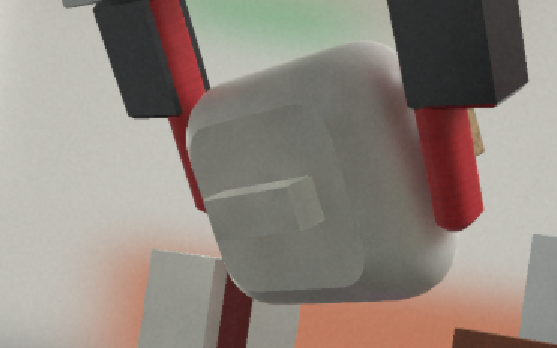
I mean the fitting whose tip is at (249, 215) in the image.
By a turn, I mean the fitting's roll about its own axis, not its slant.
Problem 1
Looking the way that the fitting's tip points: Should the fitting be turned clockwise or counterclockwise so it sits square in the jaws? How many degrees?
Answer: Counterclockwise, 9 degrees
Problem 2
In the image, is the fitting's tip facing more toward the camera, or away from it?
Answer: Toward
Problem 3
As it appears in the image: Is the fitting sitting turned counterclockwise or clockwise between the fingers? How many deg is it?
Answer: Counterclockwise, 9 degrees
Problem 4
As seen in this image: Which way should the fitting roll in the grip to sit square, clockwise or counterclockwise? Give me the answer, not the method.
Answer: Clockwise
